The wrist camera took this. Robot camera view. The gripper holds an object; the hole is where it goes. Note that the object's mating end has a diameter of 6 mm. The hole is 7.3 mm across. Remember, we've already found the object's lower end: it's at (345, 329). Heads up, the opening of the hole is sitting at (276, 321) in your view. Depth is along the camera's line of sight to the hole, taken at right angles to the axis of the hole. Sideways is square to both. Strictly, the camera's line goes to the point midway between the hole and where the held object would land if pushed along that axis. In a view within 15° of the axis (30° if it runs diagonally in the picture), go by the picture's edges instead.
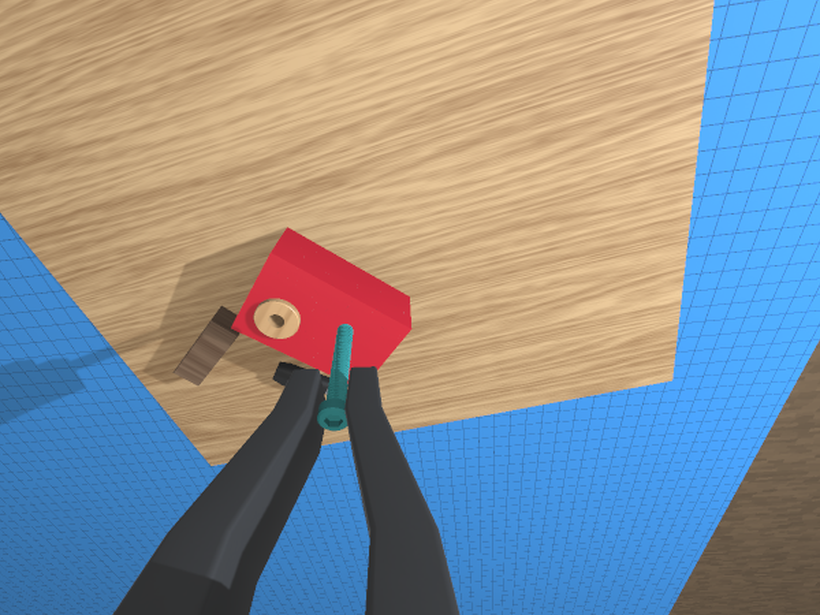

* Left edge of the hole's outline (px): (268, 318)

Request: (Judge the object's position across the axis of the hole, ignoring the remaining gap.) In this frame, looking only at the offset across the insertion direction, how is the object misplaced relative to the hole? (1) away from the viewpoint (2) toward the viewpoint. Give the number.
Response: 2
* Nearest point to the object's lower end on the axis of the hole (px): (258, 359)
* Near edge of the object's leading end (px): (347, 323)

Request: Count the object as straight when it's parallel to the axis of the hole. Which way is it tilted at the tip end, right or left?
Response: left

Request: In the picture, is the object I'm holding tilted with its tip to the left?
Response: Yes
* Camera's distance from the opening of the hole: 18.3 cm
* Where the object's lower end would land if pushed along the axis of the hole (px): (352, 293)
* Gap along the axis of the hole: 26.7 mm

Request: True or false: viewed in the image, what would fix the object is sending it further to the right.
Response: False

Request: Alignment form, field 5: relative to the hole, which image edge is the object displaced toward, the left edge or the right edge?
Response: Right edge

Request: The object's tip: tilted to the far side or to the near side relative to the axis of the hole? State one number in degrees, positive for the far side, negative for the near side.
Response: 1
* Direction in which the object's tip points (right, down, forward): [-0.02, -0.52, 0.85]
